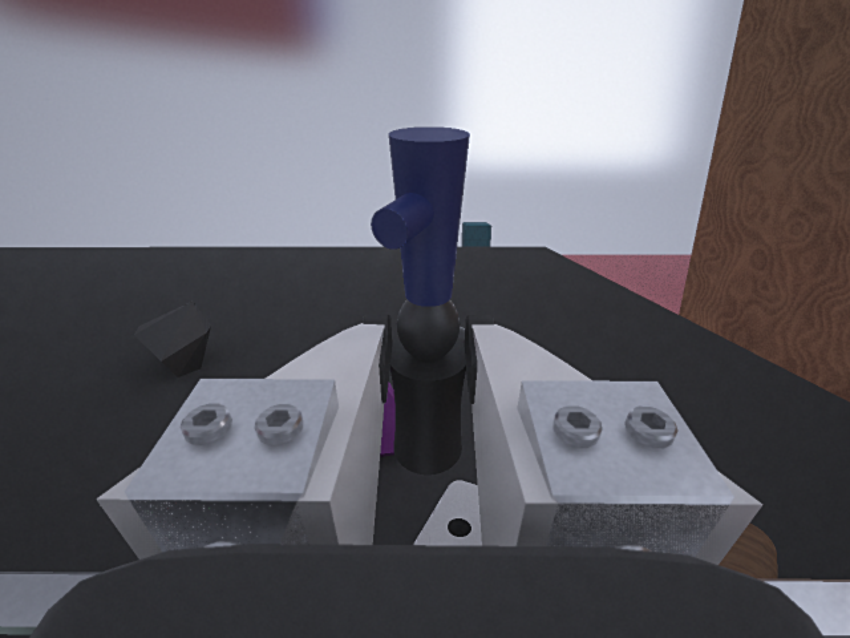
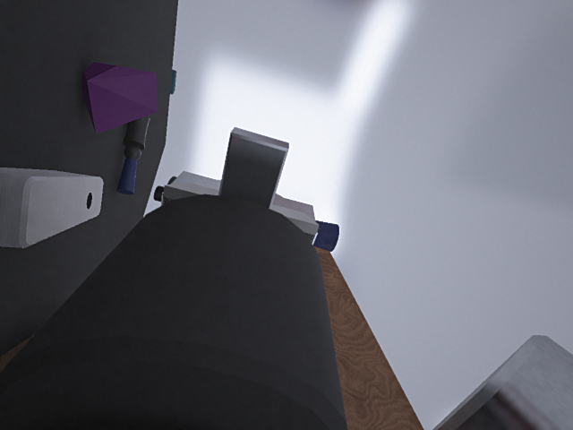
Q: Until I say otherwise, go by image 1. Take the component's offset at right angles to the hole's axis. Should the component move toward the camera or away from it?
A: away

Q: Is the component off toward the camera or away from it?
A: toward

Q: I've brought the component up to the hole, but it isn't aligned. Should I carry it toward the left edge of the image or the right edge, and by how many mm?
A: The right edge, 9.4 mm

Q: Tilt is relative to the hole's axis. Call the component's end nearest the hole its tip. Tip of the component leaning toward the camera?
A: No
